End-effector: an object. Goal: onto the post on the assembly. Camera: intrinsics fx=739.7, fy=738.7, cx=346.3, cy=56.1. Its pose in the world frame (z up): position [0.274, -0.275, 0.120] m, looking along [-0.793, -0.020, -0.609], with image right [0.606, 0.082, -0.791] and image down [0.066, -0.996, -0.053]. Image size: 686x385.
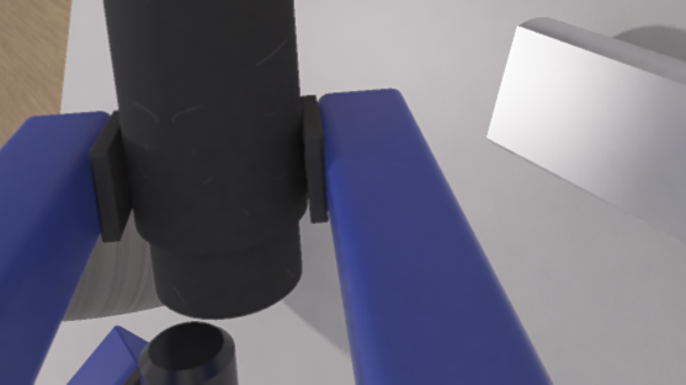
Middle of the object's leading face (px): (230, 276)
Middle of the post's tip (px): (186, 344)
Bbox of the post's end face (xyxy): [148, 321, 223, 370]
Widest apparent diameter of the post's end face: 77 px
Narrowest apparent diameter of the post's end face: 47 px
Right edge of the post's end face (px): (223, 338)
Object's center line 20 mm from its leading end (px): (215, 141)
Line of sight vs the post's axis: 53 deg
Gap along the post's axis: 4.5 mm
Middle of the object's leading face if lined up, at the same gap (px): (182, 315)
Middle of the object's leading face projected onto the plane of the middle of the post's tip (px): (232, 304)
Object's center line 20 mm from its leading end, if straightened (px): (218, 142)

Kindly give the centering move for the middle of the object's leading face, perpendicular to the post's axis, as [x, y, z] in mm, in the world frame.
[3.6, -2.8, 8.5]

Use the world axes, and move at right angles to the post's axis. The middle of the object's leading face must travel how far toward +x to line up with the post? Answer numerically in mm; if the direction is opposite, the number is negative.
3.6

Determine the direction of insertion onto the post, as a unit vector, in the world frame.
[-0.15, -0.96, -0.25]

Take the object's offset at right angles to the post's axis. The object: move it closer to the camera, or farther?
Closer

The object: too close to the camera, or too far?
Too far

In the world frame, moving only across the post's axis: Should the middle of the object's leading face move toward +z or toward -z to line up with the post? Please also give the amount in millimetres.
8.5 mm +z
